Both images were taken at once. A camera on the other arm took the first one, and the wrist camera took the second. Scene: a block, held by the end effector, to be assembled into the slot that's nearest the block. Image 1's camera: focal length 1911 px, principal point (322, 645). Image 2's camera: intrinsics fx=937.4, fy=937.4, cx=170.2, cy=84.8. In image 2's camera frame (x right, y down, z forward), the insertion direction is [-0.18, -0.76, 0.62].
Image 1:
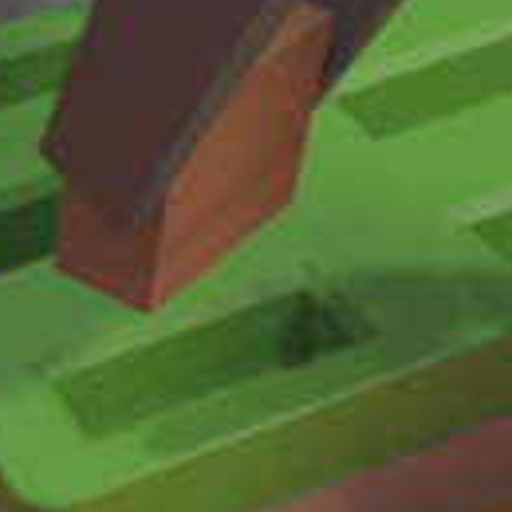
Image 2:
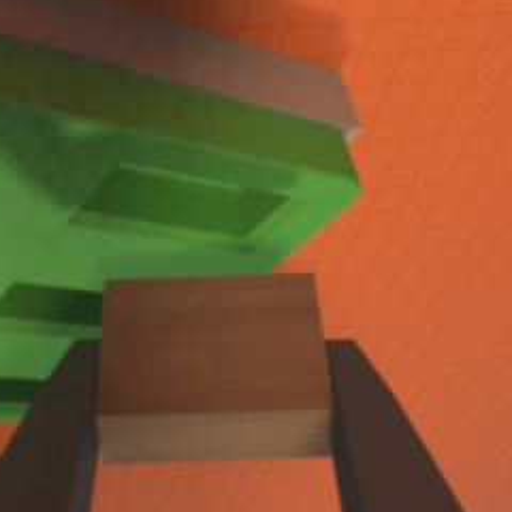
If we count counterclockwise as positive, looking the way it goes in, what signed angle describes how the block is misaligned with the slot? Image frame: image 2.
34°
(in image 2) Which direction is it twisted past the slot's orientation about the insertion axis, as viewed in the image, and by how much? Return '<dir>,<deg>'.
counterclockwise,34
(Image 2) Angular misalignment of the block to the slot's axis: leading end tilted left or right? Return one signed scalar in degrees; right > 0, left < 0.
8
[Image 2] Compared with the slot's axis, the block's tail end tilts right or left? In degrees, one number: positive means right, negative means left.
-8
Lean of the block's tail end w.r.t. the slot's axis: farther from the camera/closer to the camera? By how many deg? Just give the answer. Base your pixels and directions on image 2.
closer, 14°
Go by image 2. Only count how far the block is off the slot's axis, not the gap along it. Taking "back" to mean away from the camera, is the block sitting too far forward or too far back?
too far back
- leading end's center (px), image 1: (178, 233)
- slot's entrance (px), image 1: (202, 350)
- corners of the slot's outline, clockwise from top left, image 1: (44, 368), (304, 272), (359, 332), (91, 435)
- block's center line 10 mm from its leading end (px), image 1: (191, 157)
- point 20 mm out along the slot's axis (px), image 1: (180, 209)
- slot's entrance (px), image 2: (190, 212)
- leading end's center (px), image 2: (209, 301)
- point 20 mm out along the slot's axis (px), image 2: (215, 318)
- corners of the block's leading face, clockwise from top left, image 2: (104, 279), (313, 272), (310, 321), (111, 328)
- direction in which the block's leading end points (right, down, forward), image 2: [0.00, -0.62, 0.78]
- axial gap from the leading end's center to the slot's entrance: 0.0164 m
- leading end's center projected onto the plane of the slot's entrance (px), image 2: (189, 215)
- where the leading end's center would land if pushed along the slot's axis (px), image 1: (196, 347)
